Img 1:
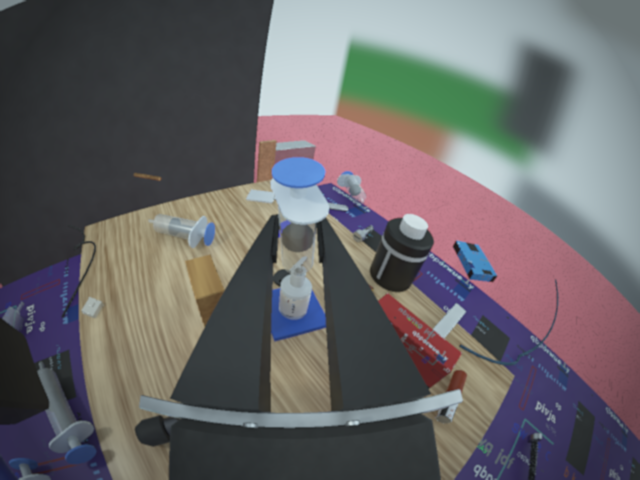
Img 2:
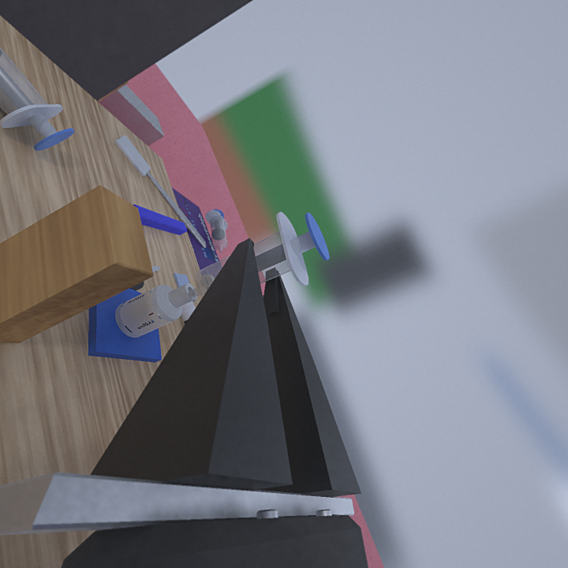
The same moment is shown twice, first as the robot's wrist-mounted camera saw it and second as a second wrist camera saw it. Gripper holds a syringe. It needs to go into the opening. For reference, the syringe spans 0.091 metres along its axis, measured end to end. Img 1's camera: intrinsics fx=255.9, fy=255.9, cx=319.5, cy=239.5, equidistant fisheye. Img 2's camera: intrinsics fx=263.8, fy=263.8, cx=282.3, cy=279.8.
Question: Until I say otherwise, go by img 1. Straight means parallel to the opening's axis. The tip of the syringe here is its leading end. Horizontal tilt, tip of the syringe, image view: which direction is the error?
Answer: Right
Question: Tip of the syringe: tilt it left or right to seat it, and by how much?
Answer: Left by 5°
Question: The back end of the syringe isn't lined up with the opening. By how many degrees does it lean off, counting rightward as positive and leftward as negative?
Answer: -5°
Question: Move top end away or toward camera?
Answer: away
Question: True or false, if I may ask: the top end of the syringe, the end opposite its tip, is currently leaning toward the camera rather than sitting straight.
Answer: True
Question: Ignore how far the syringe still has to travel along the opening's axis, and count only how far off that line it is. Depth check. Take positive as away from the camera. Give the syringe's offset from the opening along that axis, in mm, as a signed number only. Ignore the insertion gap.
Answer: -4.1
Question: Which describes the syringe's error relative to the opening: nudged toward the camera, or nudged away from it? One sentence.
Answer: It's nudged toward the camera.
